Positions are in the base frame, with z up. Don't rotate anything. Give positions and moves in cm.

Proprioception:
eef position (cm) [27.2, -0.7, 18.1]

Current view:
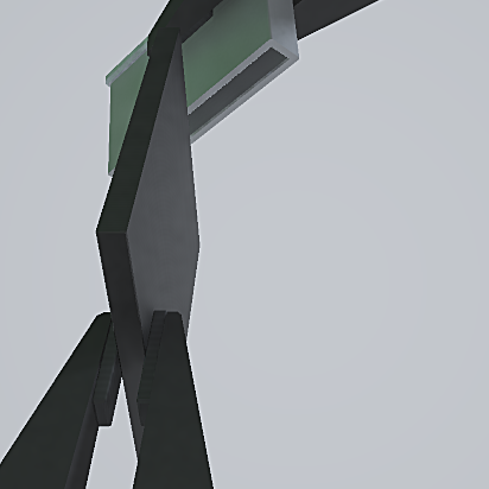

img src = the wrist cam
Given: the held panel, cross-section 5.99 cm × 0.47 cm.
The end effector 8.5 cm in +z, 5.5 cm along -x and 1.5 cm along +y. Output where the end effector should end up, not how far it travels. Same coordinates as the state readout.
[21.7, 0.8, 26.6]
